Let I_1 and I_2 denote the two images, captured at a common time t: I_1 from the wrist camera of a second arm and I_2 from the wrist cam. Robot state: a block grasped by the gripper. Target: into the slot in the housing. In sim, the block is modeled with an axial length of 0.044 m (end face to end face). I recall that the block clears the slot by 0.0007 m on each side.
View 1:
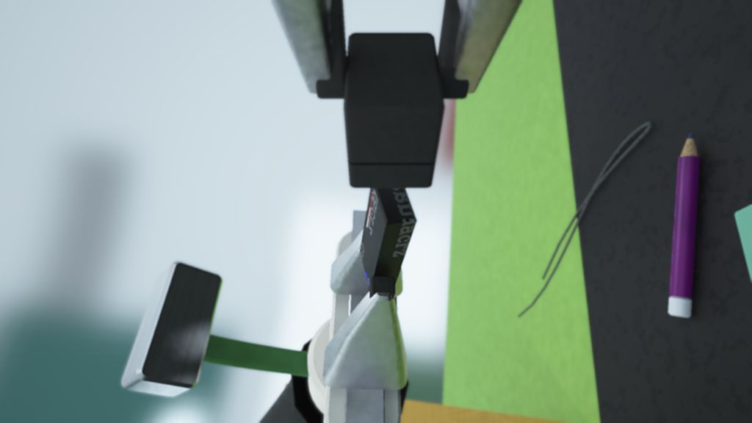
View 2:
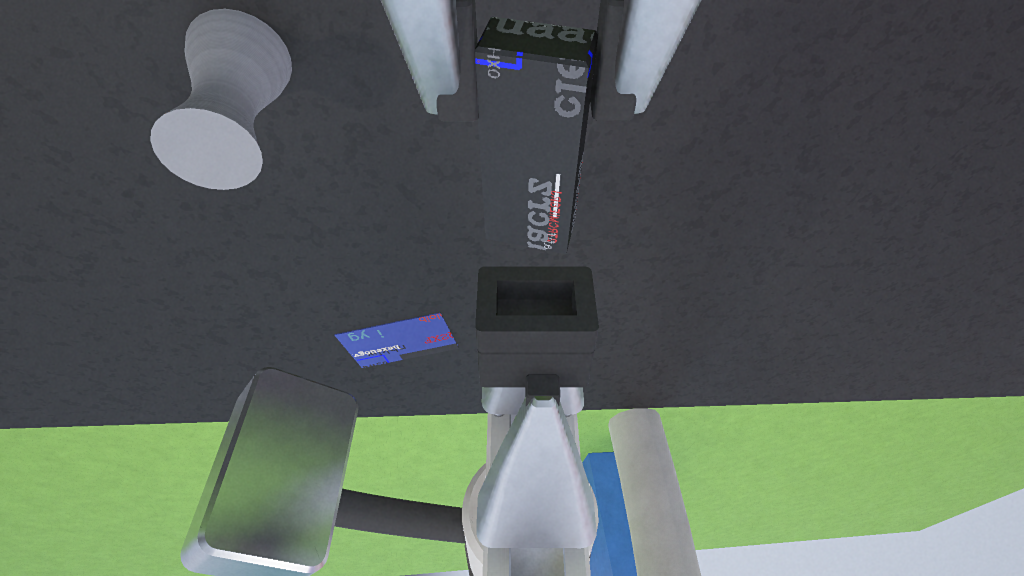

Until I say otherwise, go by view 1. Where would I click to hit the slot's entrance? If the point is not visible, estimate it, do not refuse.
(389, 147)

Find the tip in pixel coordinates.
(394, 198)

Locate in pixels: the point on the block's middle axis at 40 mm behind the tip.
(377, 265)

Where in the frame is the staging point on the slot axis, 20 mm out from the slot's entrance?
(387, 195)

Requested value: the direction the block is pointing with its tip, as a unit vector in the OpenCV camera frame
[0.12, -0.59, -0.80]

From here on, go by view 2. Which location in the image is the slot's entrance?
(536, 297)

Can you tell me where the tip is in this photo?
(530, 231)

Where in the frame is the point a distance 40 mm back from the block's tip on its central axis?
(536, 59)

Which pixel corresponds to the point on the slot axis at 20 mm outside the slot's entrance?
(539, 234)

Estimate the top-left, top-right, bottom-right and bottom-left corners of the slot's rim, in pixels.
(497, 280), (573, 280), (577, 315), (496, 315)

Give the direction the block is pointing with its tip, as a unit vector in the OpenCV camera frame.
[0.00, 0.58, 0.82]

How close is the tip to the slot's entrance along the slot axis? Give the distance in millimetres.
19.2 mm

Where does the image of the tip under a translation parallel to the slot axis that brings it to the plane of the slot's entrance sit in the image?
(528, 291)

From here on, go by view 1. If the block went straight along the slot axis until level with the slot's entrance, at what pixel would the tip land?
(396, 151)

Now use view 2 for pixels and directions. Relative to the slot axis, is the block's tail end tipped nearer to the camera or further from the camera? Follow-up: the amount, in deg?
nearer, 7 deg

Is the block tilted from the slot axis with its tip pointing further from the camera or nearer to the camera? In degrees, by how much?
further, 7 deg

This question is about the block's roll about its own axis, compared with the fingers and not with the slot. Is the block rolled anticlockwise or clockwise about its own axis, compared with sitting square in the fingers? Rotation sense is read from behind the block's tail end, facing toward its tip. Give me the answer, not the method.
clockwise

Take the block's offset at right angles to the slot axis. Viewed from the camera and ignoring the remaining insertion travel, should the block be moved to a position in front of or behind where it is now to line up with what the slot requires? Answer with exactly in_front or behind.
in_front

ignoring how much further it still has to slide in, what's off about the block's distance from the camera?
it's too far

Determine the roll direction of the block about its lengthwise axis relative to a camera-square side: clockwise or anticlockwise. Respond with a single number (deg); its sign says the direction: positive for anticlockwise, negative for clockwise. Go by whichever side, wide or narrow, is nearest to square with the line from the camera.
-11

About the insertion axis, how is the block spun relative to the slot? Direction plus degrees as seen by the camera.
CW 14°

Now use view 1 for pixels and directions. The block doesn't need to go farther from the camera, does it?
Yes, it does.

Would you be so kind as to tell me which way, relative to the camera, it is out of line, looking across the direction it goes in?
Toward the camera
